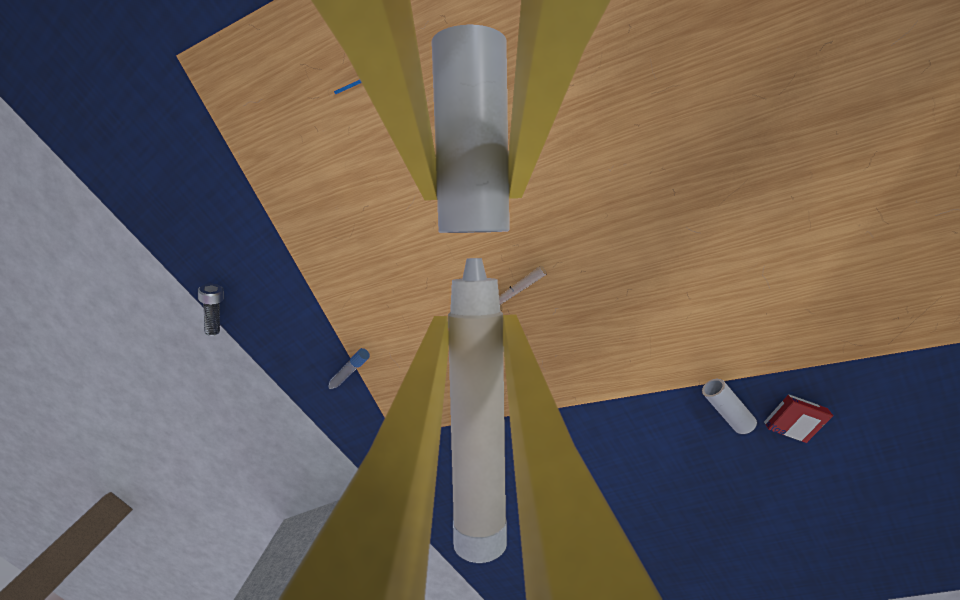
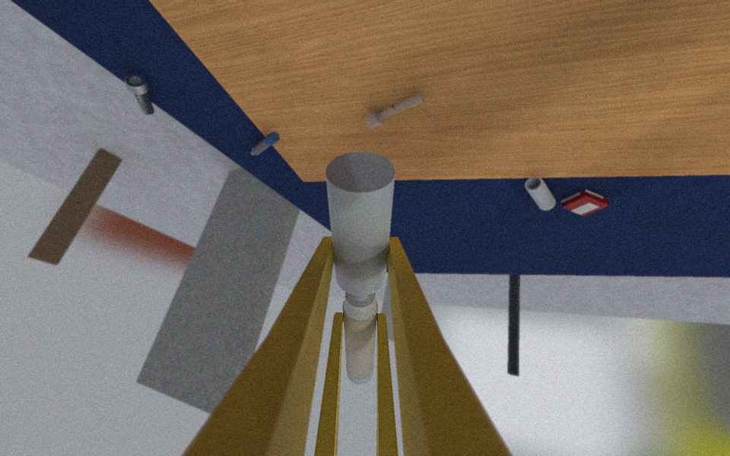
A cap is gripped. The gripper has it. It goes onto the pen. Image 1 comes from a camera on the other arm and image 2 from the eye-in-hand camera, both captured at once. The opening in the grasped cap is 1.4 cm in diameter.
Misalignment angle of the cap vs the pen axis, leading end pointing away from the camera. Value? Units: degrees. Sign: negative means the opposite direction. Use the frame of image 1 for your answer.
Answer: 0
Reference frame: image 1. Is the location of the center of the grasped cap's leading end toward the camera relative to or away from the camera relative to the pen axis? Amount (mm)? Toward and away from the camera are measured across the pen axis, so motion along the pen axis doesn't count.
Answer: 0 mm
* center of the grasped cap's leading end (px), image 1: [474, 231]
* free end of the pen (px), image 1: [474, 258]
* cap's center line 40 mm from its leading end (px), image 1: [469, 62]
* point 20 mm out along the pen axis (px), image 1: [472, 176]
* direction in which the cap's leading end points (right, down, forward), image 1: [0.02, 0.99, 0.12]
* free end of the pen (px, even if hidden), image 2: [360, 285]
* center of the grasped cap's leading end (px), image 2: [360, 274]
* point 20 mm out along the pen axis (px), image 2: [360, 249]
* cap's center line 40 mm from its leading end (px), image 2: [360, 184]
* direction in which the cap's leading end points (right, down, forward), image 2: [-0.01, 0.71, 0.71]
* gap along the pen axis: 7 mm
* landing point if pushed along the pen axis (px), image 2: [360, 285]
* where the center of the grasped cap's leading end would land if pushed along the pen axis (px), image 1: [474, 258]
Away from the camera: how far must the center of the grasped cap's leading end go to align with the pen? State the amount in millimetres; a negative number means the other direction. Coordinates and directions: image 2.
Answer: 0
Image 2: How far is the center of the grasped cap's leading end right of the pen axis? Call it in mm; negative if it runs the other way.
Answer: 0
